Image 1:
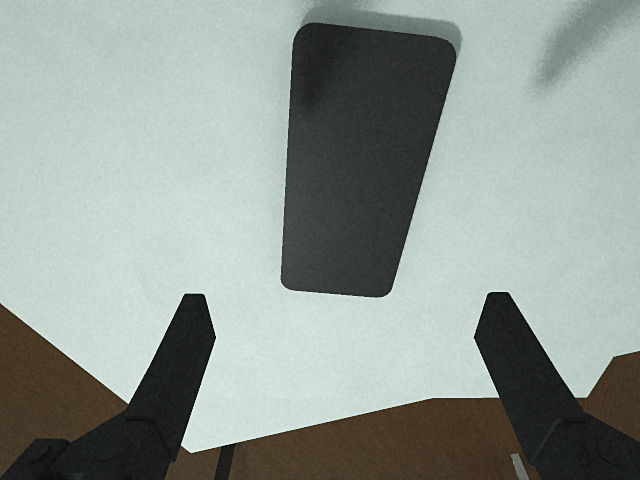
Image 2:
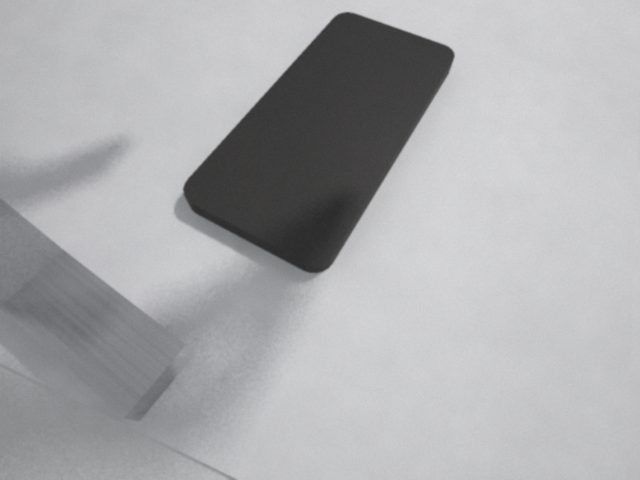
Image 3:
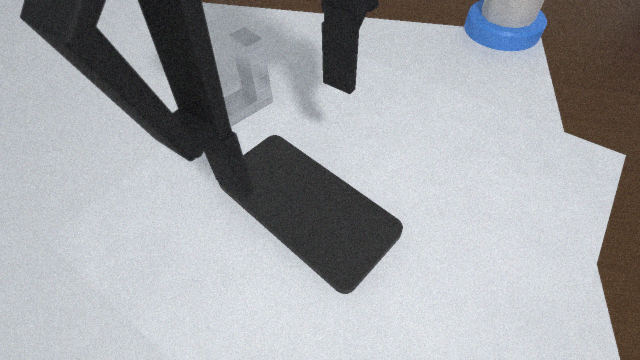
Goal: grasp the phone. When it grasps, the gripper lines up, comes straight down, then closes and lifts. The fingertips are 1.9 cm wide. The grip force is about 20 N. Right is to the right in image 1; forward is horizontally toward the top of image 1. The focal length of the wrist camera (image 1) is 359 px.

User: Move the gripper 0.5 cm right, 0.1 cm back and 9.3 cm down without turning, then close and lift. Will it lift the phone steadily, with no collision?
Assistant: Yes.

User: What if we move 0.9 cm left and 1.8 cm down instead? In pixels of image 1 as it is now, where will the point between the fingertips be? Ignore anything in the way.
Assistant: (319, 282)

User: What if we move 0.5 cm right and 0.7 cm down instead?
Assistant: (357, 301)

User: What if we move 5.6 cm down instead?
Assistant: (339, 229)

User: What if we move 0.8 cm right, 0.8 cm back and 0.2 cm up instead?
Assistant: (365, 335)

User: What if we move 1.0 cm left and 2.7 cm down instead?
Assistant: (315, 266)

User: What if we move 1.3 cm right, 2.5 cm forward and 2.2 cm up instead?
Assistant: (404, 310)
